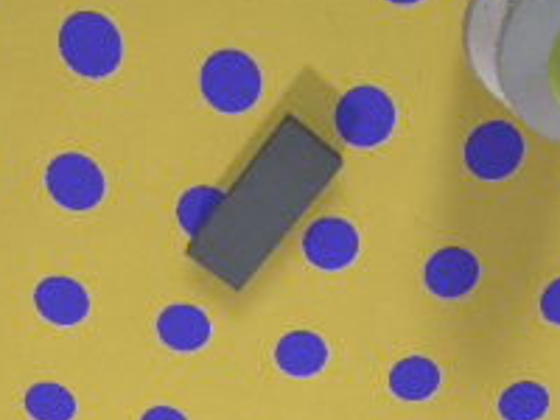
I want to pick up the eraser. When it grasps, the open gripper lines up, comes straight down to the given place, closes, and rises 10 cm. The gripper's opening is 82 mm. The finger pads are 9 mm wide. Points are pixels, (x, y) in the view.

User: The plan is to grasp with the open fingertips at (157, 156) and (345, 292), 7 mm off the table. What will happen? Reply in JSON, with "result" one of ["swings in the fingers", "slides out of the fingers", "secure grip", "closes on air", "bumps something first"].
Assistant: {"result": "secure grip"}
